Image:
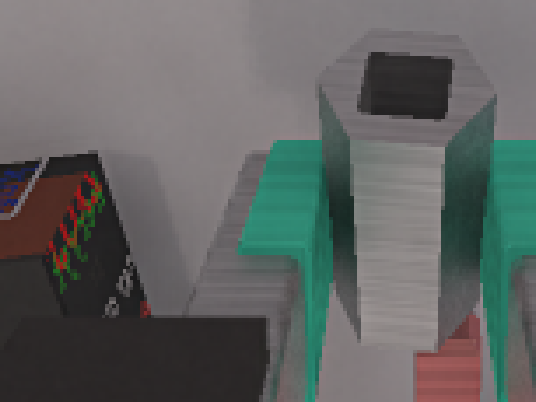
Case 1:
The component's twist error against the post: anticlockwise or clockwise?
The twist error is clockwise.
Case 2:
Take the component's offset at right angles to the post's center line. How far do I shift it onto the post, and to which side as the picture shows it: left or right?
6.0 mm to the right
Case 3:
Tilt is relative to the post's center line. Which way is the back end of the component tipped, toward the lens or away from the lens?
Toward the lens
